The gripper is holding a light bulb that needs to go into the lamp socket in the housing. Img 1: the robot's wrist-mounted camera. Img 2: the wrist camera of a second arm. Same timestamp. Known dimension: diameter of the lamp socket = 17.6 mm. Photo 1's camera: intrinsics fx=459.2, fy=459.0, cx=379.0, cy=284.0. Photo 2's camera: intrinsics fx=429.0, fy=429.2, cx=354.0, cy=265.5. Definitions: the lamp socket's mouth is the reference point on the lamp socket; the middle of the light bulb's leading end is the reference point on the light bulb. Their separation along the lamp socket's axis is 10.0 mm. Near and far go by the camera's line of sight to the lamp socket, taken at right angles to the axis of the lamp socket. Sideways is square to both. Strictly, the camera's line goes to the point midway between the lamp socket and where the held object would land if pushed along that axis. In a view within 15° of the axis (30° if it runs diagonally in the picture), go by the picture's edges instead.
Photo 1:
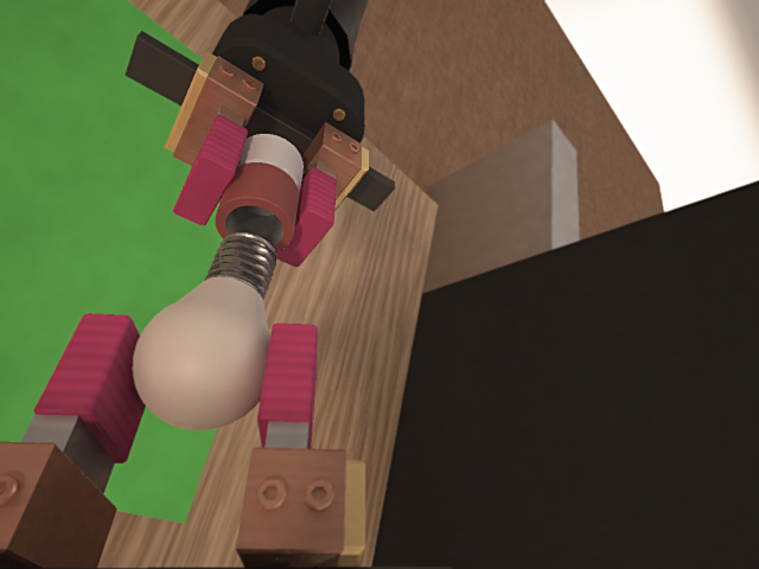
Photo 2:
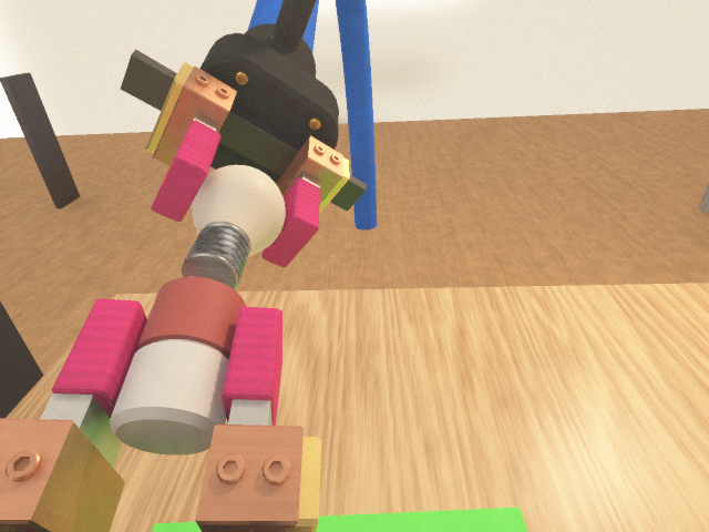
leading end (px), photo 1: [250, 250]
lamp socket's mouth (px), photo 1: [254, 228]
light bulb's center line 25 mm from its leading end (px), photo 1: [222, 321]
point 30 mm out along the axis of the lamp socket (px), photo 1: [236, 302]
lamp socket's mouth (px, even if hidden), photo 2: [202, 304]
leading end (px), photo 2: [209, 276]
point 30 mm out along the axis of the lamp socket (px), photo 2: [223, 231]
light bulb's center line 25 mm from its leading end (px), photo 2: [231, 229]
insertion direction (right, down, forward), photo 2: [0.02, 0.73, -0.68]
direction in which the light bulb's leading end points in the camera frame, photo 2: [-0.03, 0.62, -0.78]
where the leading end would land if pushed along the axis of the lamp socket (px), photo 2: [202, 303]
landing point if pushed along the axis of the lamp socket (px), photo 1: [255, 228]
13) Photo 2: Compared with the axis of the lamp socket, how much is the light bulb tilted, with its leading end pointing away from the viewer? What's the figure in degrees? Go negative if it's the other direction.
-6
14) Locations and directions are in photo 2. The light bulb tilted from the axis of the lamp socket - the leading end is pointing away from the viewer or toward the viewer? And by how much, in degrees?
6 degrees toward
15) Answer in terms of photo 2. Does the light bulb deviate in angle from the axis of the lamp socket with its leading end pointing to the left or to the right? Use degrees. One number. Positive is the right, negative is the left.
-6
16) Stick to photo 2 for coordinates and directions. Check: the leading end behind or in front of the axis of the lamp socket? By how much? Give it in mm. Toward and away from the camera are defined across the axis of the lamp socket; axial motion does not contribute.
0.1 mm in front
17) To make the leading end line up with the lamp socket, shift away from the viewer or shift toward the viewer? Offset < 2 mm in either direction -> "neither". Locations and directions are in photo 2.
neither
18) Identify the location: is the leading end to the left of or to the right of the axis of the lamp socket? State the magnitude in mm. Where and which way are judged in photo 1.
0.2 mm right
